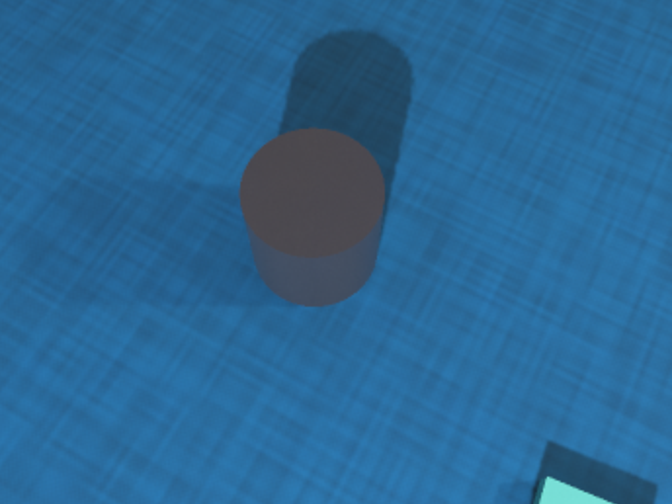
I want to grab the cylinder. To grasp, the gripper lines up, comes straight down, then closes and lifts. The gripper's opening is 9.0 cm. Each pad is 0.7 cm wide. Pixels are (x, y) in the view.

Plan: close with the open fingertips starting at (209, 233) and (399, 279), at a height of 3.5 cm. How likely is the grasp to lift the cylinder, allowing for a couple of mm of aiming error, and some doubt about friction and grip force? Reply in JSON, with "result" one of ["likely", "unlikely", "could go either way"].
{"result": "could go either way"}
